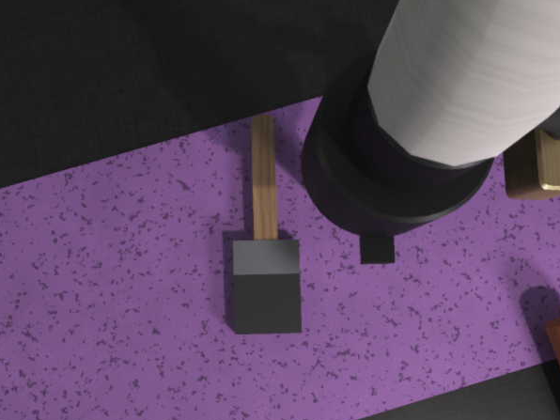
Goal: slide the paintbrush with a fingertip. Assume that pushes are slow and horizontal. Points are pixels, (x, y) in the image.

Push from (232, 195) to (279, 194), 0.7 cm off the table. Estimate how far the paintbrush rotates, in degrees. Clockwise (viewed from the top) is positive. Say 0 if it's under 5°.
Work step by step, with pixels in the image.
In the image, it goes mostly right.
The center of mass is at (265, 246).
The push's line passes above the center of mass.
Pushing right, above the center of mass, turns it clockwise.
Answer: 18
